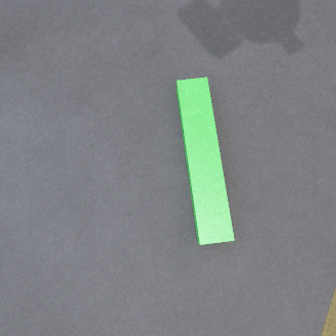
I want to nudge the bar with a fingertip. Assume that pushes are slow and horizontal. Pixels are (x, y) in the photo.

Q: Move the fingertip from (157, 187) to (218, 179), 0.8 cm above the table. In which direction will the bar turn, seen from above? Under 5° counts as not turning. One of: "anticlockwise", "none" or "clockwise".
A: anticlockwise

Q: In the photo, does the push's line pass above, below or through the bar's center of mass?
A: Below it

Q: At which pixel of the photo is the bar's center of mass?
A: (202, 157)

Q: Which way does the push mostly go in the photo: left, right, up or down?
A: right
